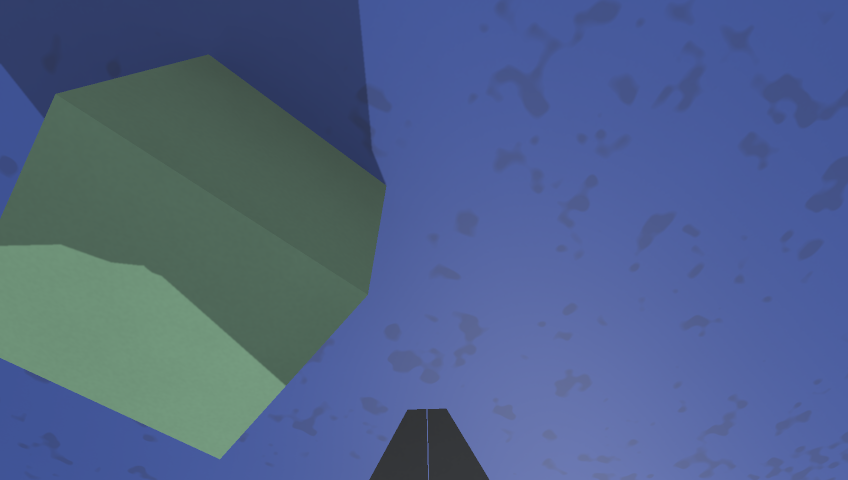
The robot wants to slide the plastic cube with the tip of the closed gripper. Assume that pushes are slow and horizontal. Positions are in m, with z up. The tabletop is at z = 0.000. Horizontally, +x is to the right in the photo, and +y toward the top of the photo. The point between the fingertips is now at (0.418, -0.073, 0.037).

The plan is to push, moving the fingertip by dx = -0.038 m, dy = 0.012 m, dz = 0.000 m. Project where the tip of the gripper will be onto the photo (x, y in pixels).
(233, 378)

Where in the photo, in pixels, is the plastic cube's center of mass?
(213, 244)

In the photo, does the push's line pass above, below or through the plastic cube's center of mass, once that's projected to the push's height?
Below it

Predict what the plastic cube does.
It slides, and turns clockwise by about 20° (seen from above).
